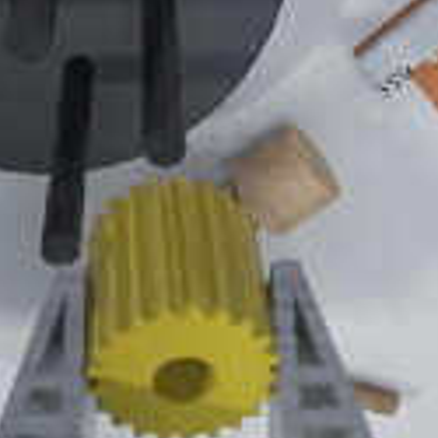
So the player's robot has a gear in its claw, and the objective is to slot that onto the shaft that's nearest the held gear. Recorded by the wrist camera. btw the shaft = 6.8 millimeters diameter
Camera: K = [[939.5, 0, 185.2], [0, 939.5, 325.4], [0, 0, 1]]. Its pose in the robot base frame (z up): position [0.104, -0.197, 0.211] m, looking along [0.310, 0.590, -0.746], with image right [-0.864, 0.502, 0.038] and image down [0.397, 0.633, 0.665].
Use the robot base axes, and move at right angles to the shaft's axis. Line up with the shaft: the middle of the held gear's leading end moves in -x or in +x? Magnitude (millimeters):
+x, 2.3 mm
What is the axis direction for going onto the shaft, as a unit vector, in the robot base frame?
[0.00, 0.00, -1.00]
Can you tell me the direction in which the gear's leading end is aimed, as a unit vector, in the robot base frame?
[0.01, -0.04, -1.00]
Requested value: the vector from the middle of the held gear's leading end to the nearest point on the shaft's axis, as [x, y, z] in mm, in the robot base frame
[2.3, 3.2, 0.0]
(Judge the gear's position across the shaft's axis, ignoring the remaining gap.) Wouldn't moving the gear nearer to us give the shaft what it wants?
No
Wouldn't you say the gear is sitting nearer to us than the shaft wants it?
Yes
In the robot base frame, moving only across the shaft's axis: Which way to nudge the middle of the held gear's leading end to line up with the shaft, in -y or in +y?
+y
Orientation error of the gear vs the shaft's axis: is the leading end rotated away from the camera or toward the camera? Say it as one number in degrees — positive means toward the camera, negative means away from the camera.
+1.4
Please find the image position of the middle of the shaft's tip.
x=164, y=148
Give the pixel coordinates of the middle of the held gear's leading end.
x=172, y=244
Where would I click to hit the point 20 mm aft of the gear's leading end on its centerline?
x=182, y=354
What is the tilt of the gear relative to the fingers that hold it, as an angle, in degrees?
28.3°
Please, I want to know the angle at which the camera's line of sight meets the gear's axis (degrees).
38.2°
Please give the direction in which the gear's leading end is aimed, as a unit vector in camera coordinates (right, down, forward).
[-0.07, -0.68, 0.73]
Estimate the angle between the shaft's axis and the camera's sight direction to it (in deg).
31.1°
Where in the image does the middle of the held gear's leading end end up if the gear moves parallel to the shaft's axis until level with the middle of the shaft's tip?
x=166, y=126
